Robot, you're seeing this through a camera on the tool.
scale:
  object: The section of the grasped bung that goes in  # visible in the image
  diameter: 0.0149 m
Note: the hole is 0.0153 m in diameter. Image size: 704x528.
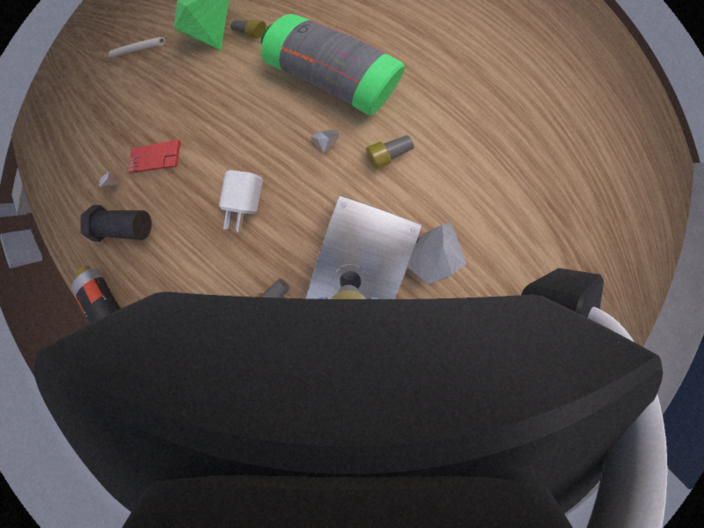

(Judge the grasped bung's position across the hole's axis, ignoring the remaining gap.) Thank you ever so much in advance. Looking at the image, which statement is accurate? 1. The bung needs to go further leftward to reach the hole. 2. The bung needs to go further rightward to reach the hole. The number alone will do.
2

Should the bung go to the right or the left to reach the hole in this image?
The right

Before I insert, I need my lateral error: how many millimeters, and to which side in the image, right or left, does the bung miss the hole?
1.2 mm, left
